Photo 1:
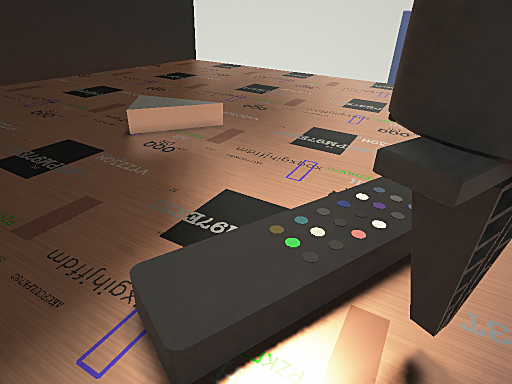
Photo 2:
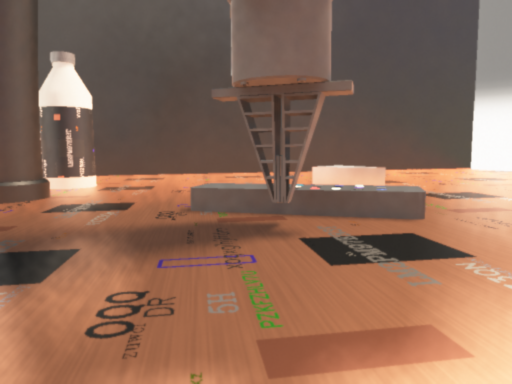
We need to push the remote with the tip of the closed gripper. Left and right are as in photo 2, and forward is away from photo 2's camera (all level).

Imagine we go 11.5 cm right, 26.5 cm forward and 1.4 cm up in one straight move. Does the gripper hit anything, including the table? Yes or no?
Yes
